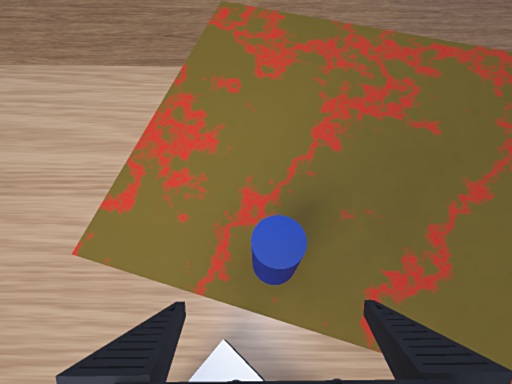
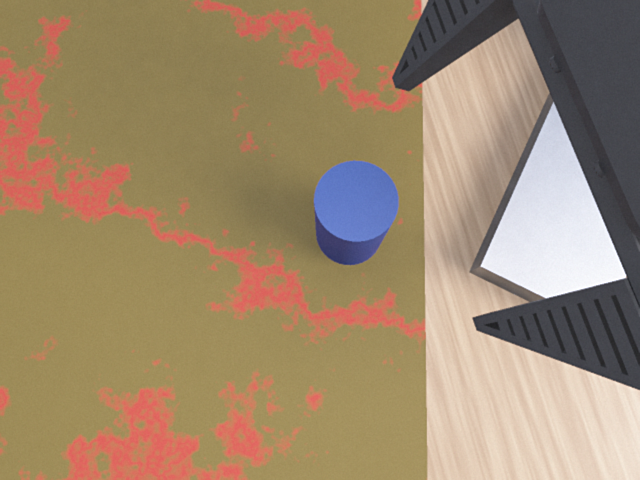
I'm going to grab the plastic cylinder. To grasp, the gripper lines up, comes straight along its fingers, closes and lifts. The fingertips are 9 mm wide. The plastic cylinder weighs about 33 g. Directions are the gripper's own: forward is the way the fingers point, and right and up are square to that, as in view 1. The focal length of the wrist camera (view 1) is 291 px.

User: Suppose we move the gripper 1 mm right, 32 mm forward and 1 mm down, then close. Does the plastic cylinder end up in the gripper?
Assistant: No

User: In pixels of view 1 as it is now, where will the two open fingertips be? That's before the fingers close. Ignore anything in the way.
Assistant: [198, 279] and [347, 277]

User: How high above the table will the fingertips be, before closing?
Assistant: 12 mm
